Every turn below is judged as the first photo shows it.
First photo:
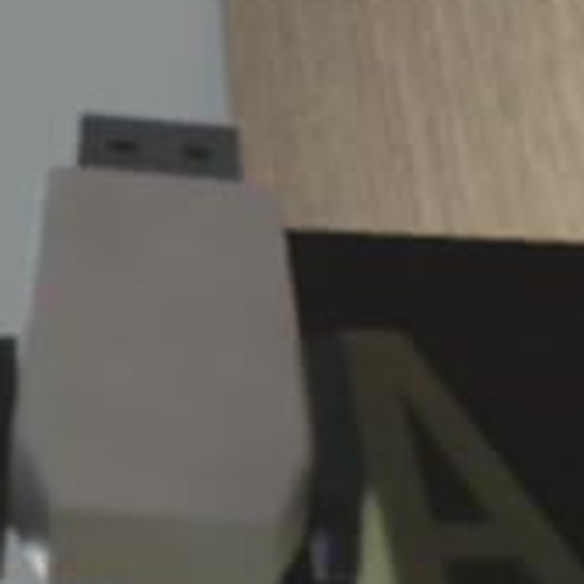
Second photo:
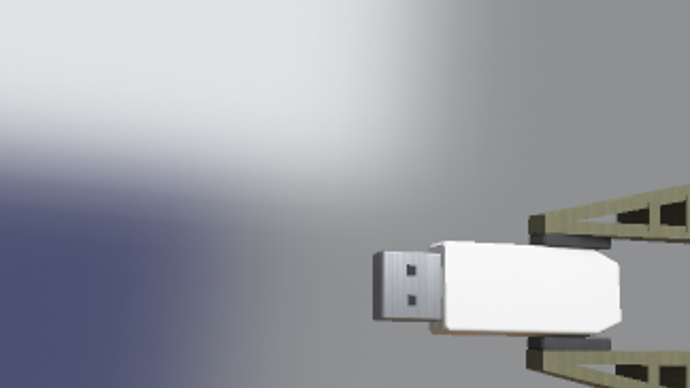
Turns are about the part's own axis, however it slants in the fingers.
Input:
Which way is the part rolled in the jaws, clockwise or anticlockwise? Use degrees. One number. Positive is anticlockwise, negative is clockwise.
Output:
-5.8

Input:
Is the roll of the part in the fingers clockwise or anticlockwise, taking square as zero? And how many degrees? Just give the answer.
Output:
clockwise, 5.8°
